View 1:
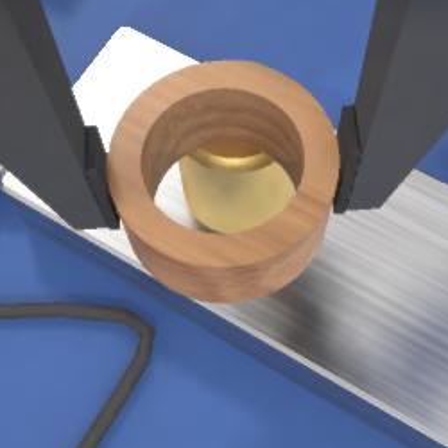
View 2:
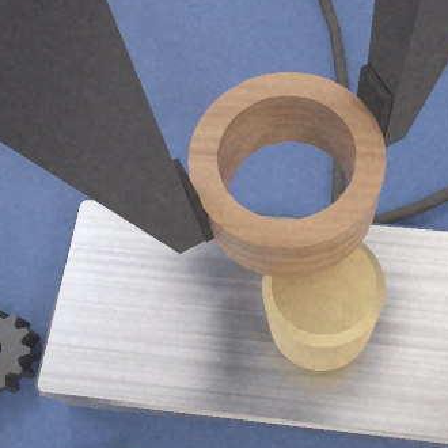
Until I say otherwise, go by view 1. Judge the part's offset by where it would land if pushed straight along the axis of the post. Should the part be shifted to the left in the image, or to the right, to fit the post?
It should be shifted to the right.

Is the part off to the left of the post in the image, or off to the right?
It's off to the left.

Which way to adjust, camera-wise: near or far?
Far.

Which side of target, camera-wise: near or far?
Near.

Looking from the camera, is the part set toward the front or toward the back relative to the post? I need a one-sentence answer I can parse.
It is set toward the front.
